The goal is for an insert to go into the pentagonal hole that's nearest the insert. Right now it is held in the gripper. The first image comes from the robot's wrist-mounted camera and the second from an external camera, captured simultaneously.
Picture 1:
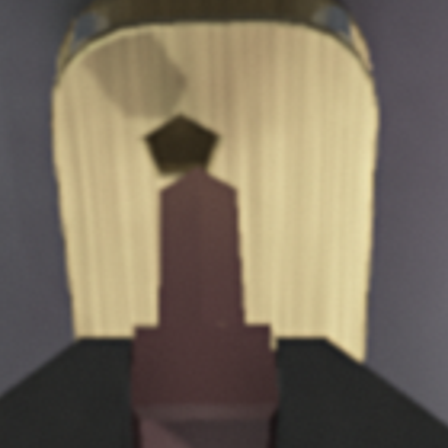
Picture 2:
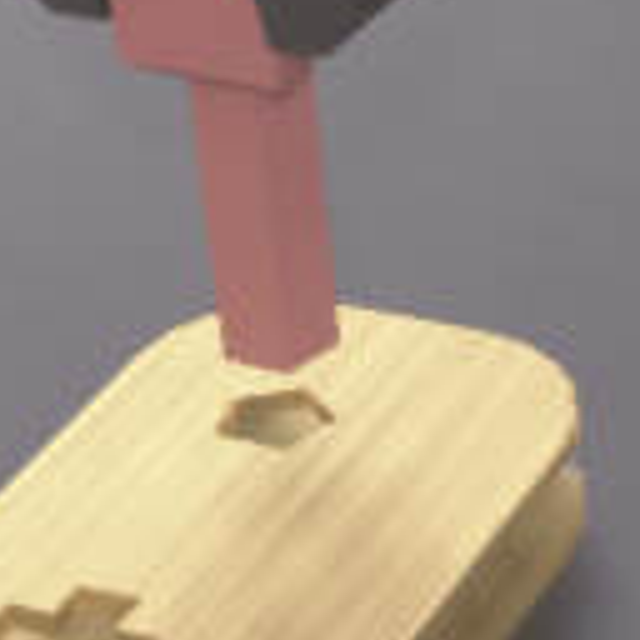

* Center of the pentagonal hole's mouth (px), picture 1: (181, 149)
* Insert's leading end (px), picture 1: (198, 199)
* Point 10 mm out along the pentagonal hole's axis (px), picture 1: (181, 198)
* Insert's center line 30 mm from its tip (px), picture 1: (203, 381)
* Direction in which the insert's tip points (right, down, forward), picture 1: [-0.02, -0.59, 0.81]
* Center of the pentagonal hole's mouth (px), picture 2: (276, 413)
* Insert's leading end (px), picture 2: (280, 341)
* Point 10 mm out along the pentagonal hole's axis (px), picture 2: (264, 312)
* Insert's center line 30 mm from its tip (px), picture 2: (243, 18)
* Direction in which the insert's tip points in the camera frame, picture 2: [0.07, 0.81, 0.58]
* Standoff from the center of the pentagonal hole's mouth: 8.4 mm
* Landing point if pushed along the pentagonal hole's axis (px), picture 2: (289, 427)
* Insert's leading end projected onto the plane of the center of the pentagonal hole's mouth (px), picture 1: (198, 158)
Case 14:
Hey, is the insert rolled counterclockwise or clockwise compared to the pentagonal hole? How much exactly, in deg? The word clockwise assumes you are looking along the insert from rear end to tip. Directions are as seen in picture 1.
Clockwise, 2°
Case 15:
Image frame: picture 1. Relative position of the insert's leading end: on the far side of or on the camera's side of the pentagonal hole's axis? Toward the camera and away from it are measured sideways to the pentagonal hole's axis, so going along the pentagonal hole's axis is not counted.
Far side
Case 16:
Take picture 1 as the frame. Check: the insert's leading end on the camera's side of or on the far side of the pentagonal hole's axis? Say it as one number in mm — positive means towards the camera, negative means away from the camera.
-1.4
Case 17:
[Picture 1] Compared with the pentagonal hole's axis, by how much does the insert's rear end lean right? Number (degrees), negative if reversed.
1
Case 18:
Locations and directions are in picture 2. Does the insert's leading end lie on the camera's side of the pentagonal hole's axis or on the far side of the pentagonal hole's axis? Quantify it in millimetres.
Camera's side, 2.4 mm
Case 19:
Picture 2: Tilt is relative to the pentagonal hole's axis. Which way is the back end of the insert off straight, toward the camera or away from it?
Toward the camera, by 2°.
